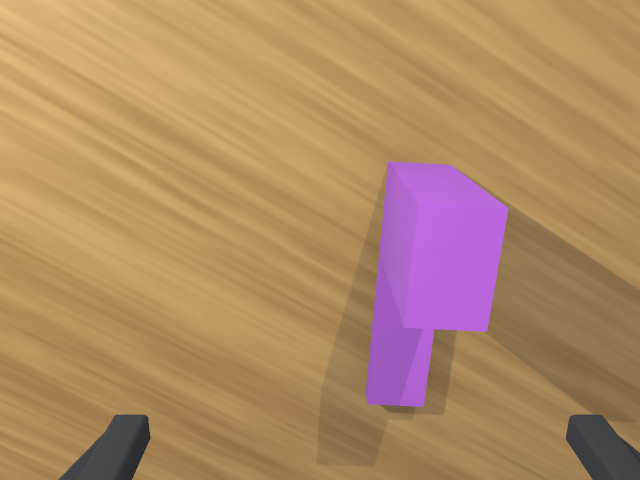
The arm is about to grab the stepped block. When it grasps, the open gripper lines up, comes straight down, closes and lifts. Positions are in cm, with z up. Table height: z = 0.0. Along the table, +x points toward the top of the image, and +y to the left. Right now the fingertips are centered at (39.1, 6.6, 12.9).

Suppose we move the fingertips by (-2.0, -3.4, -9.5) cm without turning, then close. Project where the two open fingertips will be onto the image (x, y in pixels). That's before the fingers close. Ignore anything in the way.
(305, 319) and (540, 319)

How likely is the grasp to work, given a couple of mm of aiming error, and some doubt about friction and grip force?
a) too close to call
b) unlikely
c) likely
b

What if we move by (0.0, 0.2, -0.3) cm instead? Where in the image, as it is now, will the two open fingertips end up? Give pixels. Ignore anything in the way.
(146, 417) and (553, 417)

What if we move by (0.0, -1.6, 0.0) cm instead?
(216, 426) and (632, 426)

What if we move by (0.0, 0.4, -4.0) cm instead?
(175, 342) and (496, 343)
